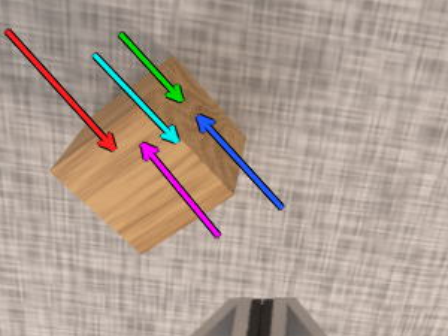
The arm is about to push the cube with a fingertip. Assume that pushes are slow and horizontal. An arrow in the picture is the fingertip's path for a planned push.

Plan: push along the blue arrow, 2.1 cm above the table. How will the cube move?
It slides, and turns counterclockwise by about 40° (seen from above).
